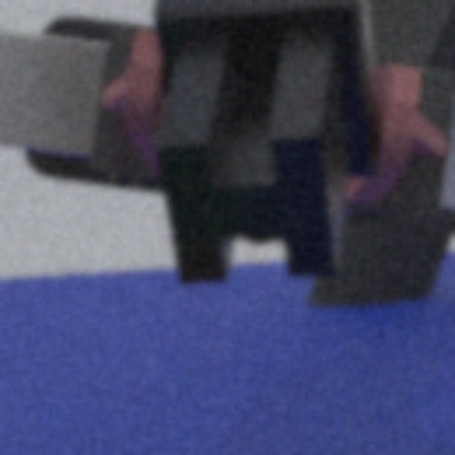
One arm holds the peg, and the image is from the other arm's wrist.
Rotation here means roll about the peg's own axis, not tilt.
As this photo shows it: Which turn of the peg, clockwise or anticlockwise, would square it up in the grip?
Clockwise
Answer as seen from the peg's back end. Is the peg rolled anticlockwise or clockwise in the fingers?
Clockwise
